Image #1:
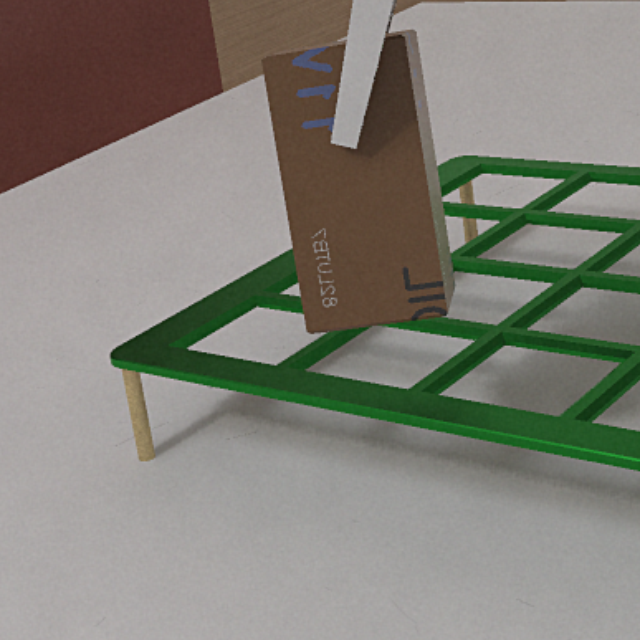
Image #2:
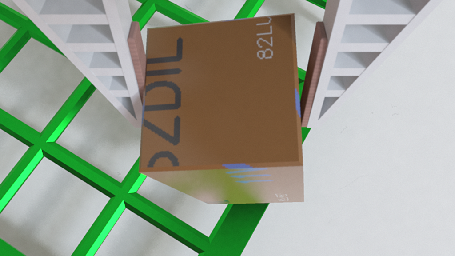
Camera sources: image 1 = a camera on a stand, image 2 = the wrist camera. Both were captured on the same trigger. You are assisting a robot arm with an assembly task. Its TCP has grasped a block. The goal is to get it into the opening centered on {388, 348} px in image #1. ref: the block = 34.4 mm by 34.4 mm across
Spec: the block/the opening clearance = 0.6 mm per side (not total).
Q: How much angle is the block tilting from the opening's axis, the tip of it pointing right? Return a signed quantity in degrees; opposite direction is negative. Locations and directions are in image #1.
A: 1

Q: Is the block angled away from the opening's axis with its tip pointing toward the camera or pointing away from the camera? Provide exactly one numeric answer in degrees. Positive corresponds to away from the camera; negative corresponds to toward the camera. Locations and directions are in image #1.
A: -11

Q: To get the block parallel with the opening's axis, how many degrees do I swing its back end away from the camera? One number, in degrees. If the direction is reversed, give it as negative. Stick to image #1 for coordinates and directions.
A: -11

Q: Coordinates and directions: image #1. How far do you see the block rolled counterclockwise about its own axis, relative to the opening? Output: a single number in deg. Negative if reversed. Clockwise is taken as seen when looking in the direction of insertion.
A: 31

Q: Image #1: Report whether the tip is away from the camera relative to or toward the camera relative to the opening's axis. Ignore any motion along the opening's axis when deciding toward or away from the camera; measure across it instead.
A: toward

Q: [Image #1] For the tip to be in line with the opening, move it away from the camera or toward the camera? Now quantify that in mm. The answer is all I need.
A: away, 24.1 mm
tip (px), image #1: (384, 311)
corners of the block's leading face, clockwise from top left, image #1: (328, 306), (452, 289), (445, 316), (311, 334)
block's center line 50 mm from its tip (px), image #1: (352, 114)
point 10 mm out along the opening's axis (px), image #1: (384, 314)
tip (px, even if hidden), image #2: (254, 156)
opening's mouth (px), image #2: (194, 176)
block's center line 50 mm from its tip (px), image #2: (231, 115)
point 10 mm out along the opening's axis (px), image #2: (192, 170)
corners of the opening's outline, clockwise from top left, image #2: (181, 121), (252, 162), (208, 236), (134, 191)
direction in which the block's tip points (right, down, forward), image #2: [0.18, 0.28, 0.94]
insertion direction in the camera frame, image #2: [0.00, 0.33, 0.94]
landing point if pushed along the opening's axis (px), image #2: (251, 169)
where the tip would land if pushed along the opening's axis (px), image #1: (394, 385)

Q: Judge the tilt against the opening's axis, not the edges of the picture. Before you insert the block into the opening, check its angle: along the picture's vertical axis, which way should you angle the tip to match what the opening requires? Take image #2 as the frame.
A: Down
